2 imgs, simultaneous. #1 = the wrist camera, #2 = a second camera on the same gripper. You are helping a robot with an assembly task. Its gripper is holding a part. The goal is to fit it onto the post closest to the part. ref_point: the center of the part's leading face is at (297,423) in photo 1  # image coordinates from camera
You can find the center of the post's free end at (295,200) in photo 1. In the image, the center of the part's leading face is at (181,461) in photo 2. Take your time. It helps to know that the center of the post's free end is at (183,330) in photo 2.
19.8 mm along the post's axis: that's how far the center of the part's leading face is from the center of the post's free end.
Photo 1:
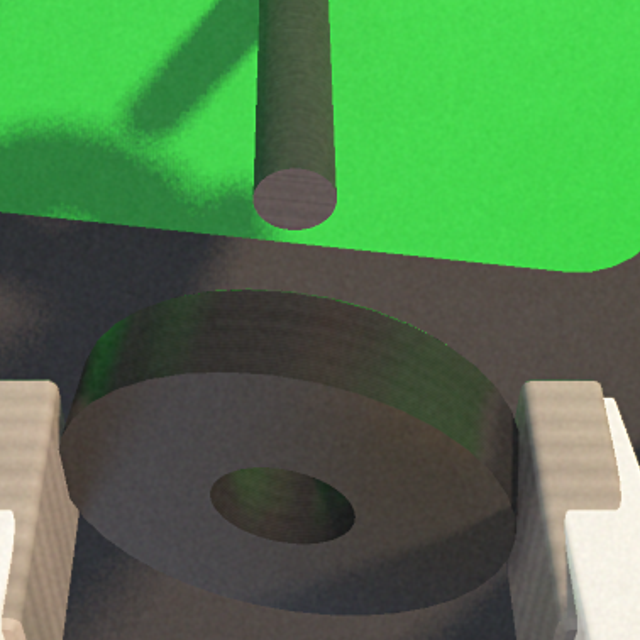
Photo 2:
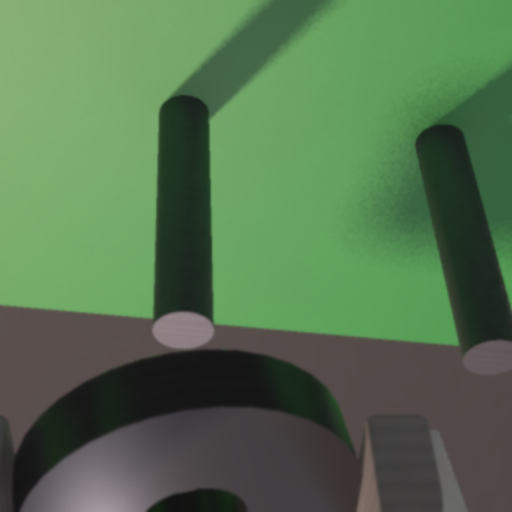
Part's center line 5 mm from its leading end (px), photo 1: (286,482)
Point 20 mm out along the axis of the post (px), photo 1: (295,383)
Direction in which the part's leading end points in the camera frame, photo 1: [0.16, -0.68, 0.71]
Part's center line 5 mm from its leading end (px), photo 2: (189,503)
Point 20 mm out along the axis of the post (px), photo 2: (182,487)
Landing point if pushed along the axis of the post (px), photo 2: (182,304)
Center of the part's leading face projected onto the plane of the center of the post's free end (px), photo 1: (296,241)
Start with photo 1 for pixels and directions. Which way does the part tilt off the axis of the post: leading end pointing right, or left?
Right
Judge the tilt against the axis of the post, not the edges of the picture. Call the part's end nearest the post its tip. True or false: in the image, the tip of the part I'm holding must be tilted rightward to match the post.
False
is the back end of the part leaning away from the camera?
yes
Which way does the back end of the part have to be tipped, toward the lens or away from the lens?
Toward the lens
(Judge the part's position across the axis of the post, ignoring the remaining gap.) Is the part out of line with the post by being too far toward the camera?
No
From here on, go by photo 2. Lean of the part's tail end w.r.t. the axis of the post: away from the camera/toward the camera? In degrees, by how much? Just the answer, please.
6 degrees toward
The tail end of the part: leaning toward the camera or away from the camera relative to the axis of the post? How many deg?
6 degrees toward
